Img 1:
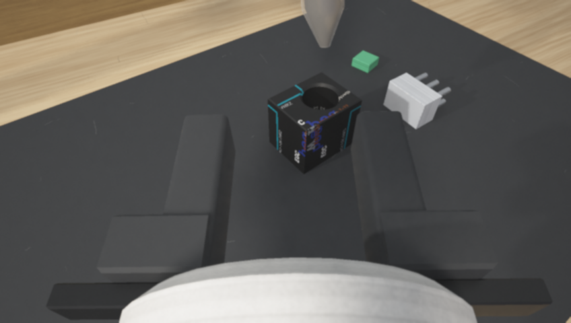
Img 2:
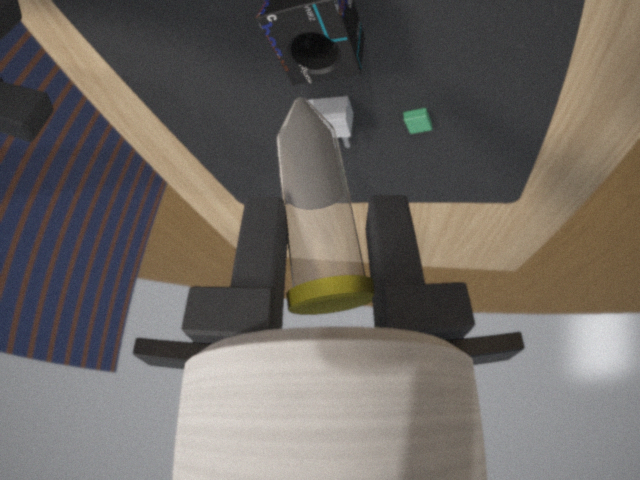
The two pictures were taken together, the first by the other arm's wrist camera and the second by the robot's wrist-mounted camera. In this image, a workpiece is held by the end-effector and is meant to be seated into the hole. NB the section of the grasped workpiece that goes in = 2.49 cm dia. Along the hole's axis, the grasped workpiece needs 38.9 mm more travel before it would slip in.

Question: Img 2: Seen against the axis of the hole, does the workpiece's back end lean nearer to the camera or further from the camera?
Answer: nearer
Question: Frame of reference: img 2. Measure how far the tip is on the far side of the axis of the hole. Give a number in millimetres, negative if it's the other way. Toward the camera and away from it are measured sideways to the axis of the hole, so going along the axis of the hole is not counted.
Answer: -0.3
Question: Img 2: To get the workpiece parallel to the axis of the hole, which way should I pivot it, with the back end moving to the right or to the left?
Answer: left
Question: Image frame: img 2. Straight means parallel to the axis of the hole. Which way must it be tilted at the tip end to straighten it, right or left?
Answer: right
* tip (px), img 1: (324, 46)
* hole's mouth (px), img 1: (320, 95)
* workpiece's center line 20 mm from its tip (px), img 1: (323, 12)
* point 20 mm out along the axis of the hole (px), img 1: (322, 71)
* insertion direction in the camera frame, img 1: [0.00, 0.66, 0.76]
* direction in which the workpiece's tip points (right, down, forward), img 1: [0.11, 0.82, 0.57]
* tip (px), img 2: (301, 102)
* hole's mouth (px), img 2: (313, 54)
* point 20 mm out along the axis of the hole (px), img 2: (307, 77)
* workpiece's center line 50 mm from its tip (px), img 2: (315, 193)
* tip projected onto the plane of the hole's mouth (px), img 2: (313, 53)
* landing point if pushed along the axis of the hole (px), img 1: (320, 96)
